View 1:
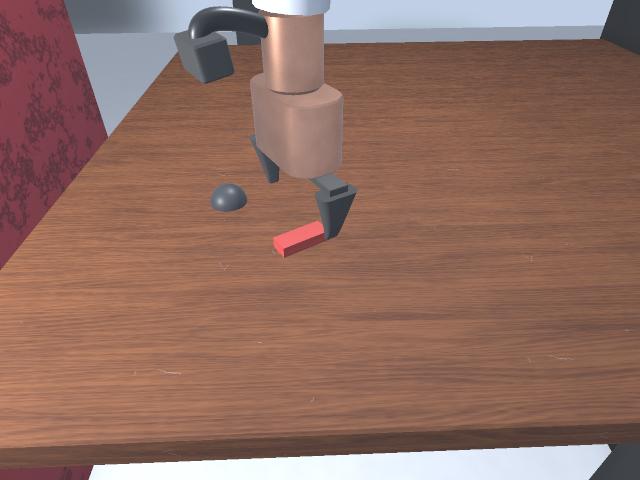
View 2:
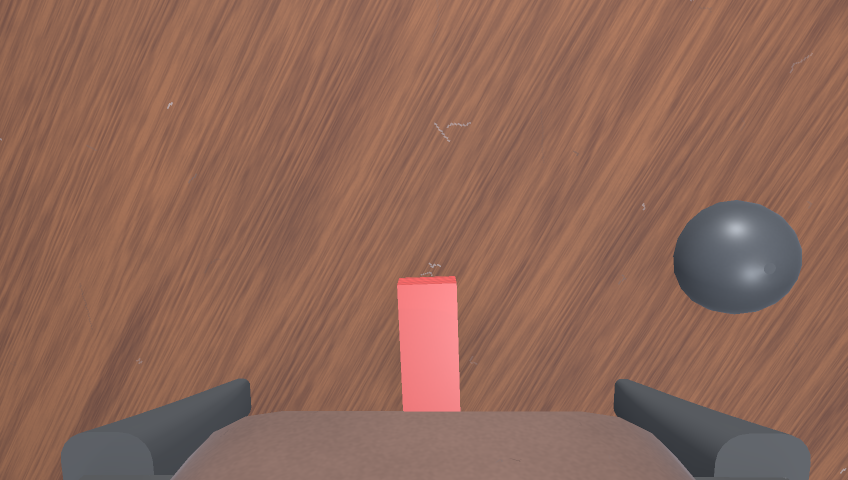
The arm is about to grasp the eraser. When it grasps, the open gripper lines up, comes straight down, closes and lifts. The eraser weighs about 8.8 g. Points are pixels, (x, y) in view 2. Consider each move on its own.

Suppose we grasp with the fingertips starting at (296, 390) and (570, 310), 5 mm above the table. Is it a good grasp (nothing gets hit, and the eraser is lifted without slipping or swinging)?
Yes

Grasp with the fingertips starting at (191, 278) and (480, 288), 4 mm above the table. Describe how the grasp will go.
A finger catches its edge, and pushes it aside.

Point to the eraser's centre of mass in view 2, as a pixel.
(429, 349)

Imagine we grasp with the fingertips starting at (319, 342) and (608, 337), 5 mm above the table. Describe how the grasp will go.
It's held firmly, and lifts cleanly.

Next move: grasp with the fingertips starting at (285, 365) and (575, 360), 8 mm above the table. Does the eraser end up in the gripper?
Yes

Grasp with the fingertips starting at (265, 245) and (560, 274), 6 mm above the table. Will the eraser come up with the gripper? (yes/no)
no

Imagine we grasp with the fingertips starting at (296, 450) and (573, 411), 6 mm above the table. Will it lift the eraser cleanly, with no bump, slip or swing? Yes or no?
No

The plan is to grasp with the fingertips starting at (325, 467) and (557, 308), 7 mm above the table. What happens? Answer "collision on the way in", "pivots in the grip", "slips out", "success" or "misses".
success

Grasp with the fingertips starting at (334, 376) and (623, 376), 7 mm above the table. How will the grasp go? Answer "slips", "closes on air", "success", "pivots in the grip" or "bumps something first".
success

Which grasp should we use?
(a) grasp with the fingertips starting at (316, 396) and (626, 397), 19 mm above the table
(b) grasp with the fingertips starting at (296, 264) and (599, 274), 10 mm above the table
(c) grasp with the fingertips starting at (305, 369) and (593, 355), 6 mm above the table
(c)
